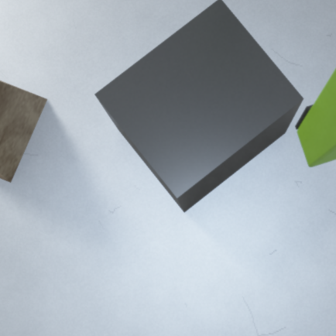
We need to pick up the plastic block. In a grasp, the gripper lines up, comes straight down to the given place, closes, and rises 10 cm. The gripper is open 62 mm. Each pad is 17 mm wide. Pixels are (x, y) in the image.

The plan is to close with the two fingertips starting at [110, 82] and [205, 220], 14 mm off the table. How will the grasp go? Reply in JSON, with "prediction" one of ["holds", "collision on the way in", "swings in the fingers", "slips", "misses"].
{"prediction": "holds"}
